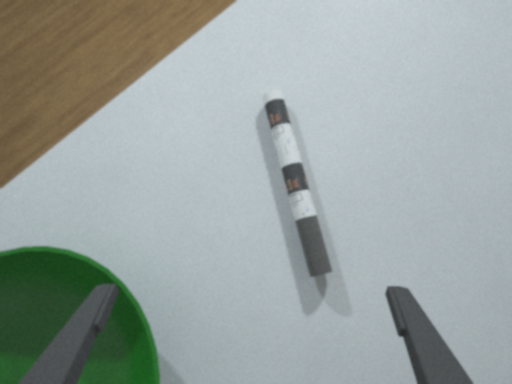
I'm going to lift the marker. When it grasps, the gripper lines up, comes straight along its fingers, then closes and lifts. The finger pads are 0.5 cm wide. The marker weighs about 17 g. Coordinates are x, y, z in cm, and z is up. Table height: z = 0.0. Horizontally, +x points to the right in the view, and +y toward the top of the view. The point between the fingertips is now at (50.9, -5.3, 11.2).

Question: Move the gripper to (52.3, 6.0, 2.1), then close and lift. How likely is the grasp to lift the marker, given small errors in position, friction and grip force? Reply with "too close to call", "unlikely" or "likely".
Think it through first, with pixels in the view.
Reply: Open fingertips: (205, 123) and (353, 120)
Their height above the table: 2.1 cm
Way in: clear.
Between the pads: nothing. They close 0.4 cm to the side of it.
Answer: unlikely

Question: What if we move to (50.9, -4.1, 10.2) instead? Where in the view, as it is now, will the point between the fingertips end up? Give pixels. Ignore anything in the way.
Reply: (250, 258)

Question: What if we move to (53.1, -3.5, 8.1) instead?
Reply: (298, 248)

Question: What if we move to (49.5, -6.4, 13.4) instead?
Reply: (204, 326)

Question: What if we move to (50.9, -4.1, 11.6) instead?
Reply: (248, 257)

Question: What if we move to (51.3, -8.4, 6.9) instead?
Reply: (262, 348)

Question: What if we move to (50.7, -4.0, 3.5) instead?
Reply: (254, 261)

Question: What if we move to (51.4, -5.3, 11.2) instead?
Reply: (262, 288)
